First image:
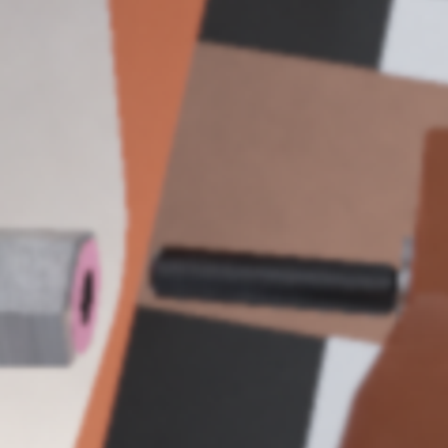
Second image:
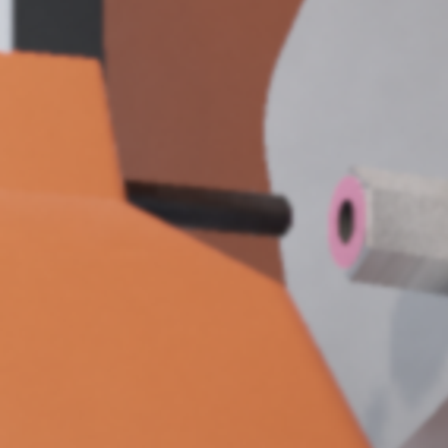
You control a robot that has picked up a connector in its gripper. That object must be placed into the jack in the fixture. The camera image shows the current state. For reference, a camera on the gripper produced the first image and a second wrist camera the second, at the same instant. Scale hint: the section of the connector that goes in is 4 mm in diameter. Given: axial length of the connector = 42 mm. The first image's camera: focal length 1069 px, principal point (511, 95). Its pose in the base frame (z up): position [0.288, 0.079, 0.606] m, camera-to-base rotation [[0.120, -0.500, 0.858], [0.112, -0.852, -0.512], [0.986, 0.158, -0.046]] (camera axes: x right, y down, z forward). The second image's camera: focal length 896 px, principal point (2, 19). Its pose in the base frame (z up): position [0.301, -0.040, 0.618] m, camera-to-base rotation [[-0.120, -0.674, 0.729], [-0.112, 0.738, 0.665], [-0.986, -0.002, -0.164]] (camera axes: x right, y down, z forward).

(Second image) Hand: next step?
Swing the connector's tail end 3° toward the top of the picture and 3° to the far side, pivoting on its leading end. Move the connector 2 mm to the near side. Then slide it straight in.
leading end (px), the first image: (153, 271)
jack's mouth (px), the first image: (86, 296)
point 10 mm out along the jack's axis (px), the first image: (227, 299)
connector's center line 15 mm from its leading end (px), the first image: (358, 287)
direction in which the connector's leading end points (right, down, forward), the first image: [-0.99, -0.10, -0.08]
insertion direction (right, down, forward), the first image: [-0.99, -0.04, -0.14]
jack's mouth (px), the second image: (346, 221)
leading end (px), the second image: (287, 217)
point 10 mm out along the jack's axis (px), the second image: (236, 205)
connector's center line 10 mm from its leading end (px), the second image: (181, 206)
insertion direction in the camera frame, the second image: [0.99, 0.15, 0.00]
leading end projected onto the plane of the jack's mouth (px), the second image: (337, 224)
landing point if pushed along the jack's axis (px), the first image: (87, 269)
